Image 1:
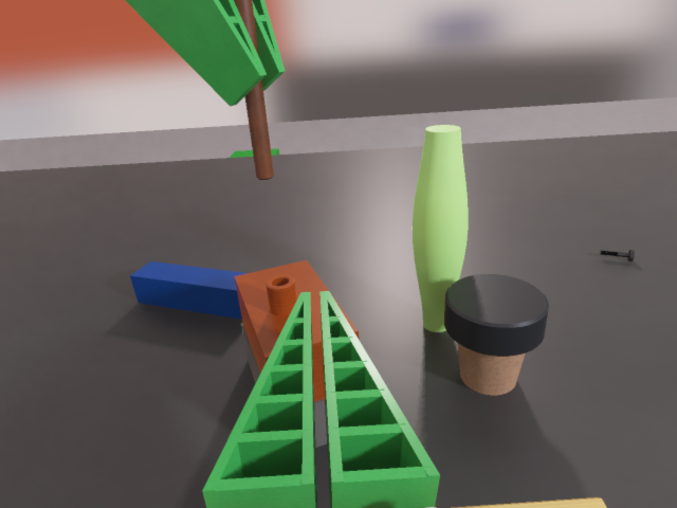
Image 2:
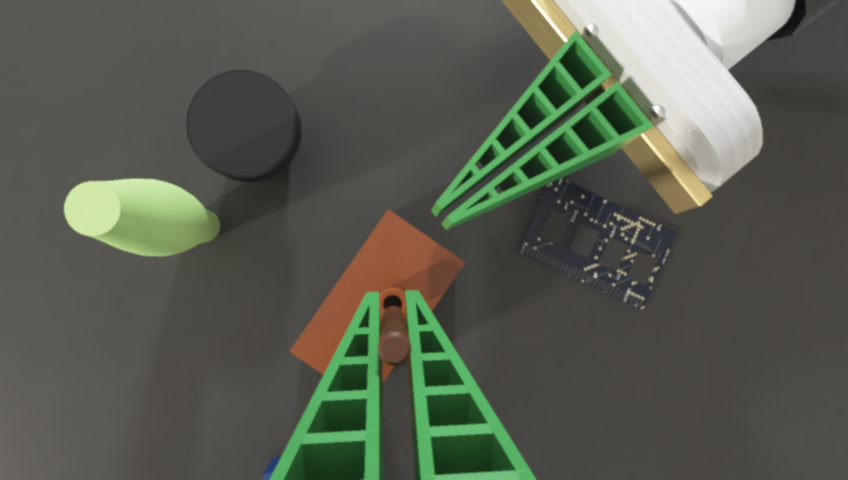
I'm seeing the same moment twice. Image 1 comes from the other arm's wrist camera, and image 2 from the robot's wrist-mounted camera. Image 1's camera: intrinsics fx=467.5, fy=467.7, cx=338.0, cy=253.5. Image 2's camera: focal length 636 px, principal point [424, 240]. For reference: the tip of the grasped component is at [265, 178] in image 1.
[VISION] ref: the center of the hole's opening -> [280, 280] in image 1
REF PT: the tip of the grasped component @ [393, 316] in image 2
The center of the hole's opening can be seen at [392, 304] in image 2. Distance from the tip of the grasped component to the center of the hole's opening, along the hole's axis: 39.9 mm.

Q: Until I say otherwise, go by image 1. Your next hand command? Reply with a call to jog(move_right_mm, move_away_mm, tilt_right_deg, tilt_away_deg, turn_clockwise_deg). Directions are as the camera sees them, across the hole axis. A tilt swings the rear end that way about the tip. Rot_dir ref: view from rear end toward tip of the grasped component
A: jog(0.1, -0.2, 0, 0, 0)
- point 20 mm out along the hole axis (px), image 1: [273, 232]
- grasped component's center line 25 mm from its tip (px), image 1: [255, 100]
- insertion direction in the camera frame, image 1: [0.07, 0.89, 0.45]
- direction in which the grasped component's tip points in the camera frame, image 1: [0.06, 0.89, 0.45]
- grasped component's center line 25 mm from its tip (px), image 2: [393, 326]
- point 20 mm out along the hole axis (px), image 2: [393, 309]
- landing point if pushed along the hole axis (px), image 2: [392, 305]
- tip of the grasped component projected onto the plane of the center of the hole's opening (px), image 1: [279, 280]
